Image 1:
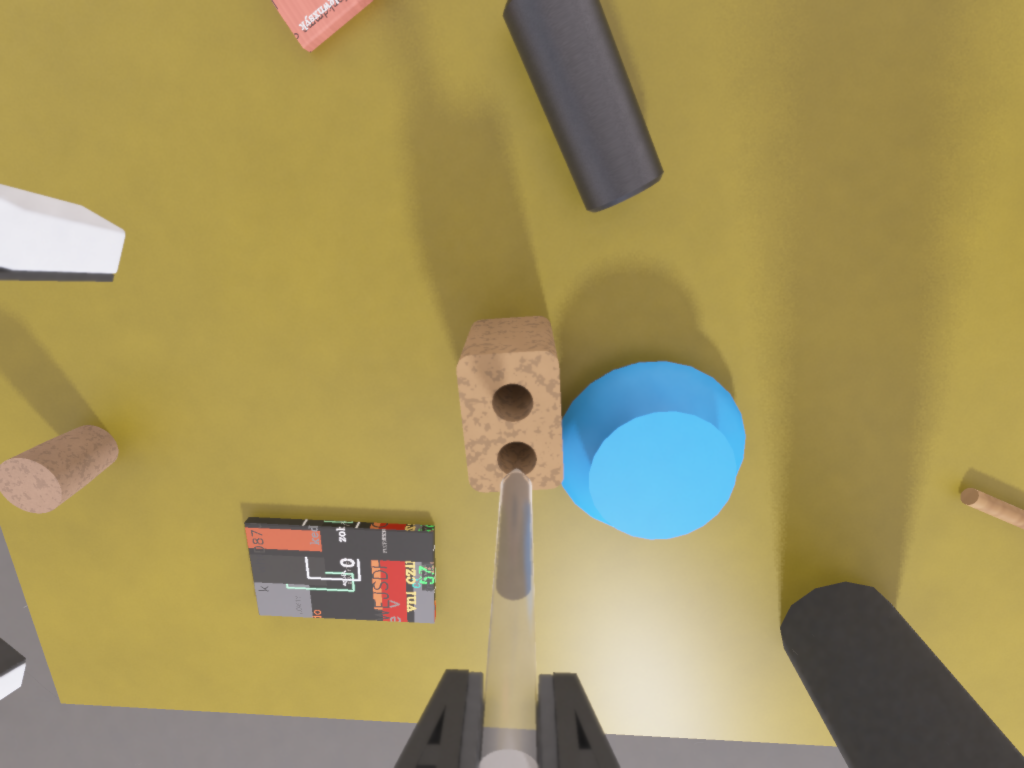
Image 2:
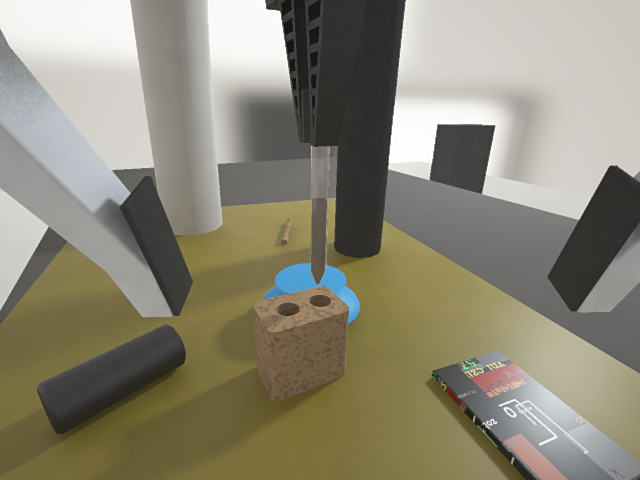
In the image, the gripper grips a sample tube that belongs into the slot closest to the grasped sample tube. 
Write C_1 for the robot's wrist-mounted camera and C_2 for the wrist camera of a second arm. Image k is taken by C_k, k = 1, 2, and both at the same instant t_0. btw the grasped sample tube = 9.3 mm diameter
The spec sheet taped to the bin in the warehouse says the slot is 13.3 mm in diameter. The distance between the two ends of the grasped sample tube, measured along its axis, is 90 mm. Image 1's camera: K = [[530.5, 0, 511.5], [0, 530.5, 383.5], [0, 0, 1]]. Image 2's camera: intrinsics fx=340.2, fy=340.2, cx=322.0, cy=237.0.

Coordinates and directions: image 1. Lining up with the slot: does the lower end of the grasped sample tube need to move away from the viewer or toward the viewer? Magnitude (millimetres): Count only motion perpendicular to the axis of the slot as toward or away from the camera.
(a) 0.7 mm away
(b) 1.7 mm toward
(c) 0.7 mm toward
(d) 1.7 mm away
d
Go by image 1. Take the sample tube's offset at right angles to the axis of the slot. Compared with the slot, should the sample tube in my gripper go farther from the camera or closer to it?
It should go farther from the camera.
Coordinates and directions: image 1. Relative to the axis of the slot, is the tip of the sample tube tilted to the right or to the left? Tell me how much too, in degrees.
0°
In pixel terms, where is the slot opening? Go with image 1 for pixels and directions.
(516, 459)
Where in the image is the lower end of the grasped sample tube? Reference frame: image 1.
(516, 471)
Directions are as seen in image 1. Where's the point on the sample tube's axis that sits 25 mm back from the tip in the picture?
(515, 519)
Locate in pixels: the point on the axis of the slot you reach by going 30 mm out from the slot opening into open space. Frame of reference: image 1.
(515, 511)
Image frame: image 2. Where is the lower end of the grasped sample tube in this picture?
(317, 284)
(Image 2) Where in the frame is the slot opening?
(320, 300)
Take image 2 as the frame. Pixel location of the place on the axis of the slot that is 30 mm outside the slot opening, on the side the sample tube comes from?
(321, 254)
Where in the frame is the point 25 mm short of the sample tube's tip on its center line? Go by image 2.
(318, 244)
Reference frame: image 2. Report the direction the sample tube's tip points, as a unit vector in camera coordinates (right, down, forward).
[-0.02, 0.93, 0.37]
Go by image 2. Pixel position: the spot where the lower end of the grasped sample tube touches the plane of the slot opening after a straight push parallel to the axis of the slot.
(317, 301)
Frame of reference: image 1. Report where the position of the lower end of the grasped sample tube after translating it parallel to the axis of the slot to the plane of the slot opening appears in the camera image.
(516, 454)
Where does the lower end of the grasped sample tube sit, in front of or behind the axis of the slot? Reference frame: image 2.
in front
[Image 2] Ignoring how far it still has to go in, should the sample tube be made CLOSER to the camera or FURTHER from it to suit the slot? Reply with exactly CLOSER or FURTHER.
FURTHER
